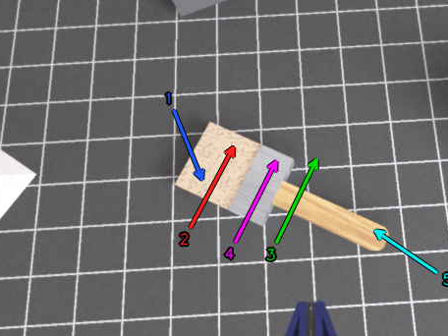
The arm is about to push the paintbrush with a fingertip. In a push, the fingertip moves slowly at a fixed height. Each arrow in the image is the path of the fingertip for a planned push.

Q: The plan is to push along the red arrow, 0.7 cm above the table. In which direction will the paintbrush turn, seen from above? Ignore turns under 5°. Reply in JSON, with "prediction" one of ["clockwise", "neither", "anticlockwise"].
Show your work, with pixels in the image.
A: The push goes from (190, 227) to (233, 147).
In the image, it goes mostly up.
The center of mass is at (268, 188).
The push's line passes left of the center of mass.
Pushing up, left of the center of mass, turns it clockwise.
Answer: {"prediction": "clockwise"}
